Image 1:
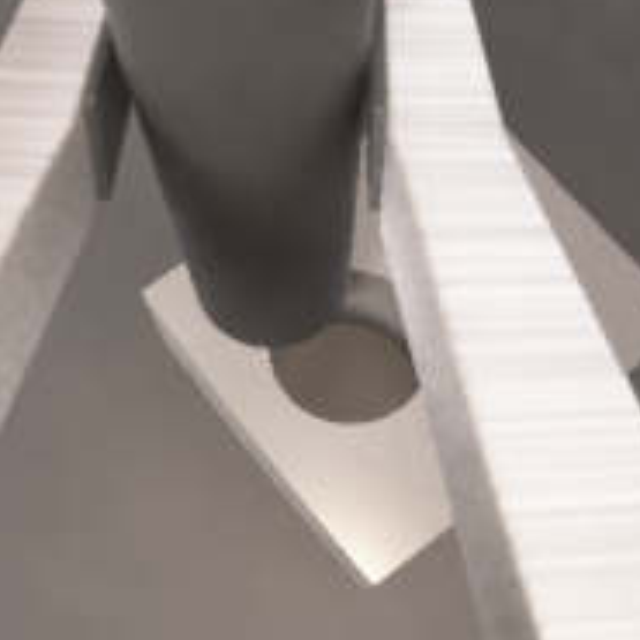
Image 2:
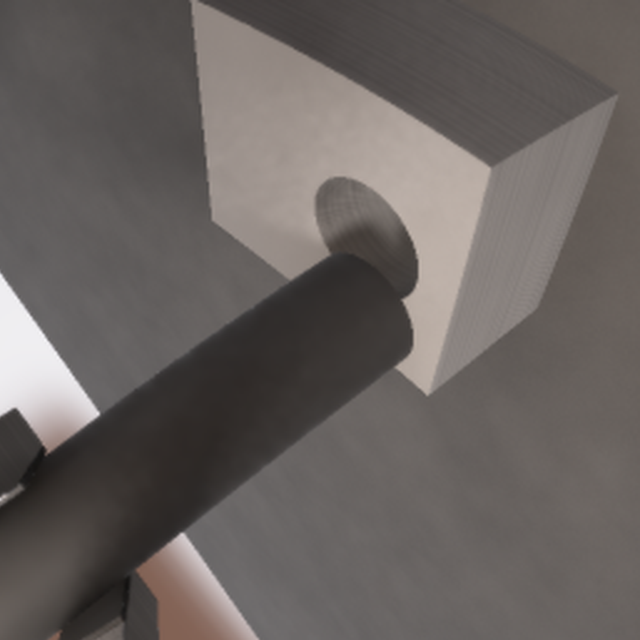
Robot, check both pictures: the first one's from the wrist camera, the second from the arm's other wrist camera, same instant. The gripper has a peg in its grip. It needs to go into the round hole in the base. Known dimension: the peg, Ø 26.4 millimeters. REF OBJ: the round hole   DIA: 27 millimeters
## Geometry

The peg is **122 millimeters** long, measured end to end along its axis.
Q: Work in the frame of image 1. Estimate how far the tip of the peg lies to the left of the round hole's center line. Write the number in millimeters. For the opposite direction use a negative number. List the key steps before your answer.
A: Tip at (271, 274), round hole at (350, 346)
Gap along the axis ≈ 0.2 mm
Pushed straight in, it lands at (271, 274)
Its miss has a component of 78.5 px left
Scale that way ≈ 6.01 px/mm
Offset = 78.5 / 6.01 = 13.1 mm
Final answer: 13.1
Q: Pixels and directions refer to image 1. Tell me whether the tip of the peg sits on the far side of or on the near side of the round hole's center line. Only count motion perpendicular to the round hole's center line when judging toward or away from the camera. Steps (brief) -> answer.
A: Image 1: tip at (271, 274), round hole at (350, 346)
Image 2: tip at (365, 308), round hole at (364, 239)
Let g be the gap along the axis, d the offset away from image 1's camera, and s the offset to the right in image 1
s ≈ -13.1 mm
In image 1 it looks 10.5 mm out along the axis: 0.24 g + 0.96 d + 0.14 s = 10.5
In image 2 it looks 7.8 mm out along the axis: 0.83 g + 0.55 d - 0.05 s = 7.8
Solving: g = 0.1 mm, d = 12.8 mm
Final answer: Far side
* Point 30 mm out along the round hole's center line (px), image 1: (356, 297)
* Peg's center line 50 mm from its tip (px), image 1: (258, 160)
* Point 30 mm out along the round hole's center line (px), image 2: (245, 319)
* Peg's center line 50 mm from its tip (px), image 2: (176, 446)
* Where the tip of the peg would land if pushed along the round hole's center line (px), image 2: (366, 307)
